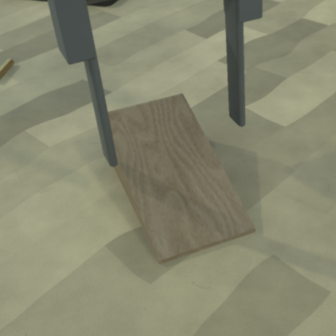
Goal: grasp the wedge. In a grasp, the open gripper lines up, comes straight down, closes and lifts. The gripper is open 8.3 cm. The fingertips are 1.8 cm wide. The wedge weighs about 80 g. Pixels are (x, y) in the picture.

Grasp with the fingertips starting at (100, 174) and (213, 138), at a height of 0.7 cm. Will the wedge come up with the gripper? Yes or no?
Yes
